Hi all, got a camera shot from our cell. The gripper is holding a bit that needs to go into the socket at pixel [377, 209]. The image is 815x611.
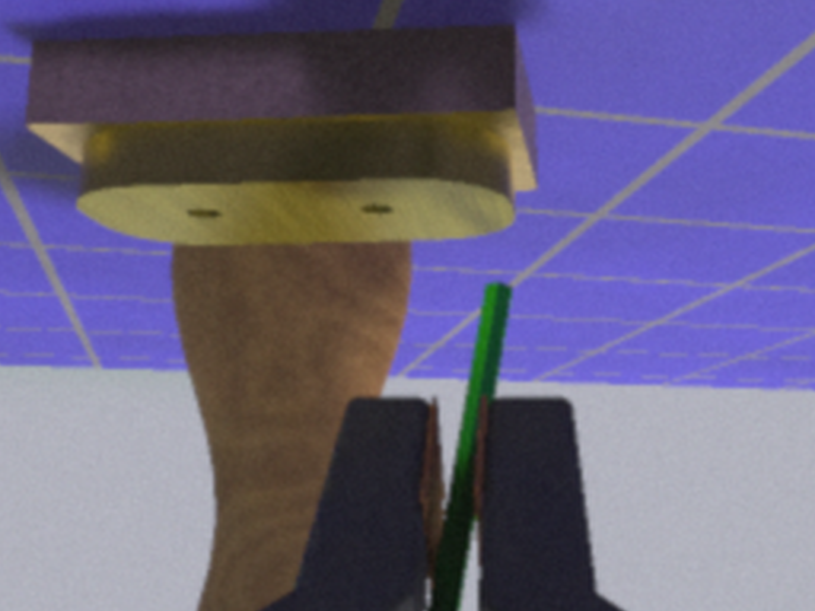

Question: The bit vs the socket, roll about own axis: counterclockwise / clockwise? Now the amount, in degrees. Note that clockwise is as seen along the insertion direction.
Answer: Hard to tell from this view: somewhere between 15° clockwise and 33° counterclockwise. A closer look or another angle would help.
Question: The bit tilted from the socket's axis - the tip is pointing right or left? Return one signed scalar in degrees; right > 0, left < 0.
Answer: 9
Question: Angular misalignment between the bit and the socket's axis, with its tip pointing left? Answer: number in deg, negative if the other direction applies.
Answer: -9
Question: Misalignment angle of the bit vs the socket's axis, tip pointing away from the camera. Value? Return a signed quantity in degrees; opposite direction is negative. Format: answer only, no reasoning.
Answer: 20
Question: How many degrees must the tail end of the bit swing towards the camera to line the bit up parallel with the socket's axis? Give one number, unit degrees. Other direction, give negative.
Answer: -20
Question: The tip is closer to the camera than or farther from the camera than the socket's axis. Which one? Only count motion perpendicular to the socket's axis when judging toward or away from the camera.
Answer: Farther
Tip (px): (499, 288)
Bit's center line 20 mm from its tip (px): (474, 430)
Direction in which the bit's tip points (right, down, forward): [0.12, -0.83, 0.55]
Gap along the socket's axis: 6.7 mm
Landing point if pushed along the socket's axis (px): (499, 236)
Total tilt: 22°
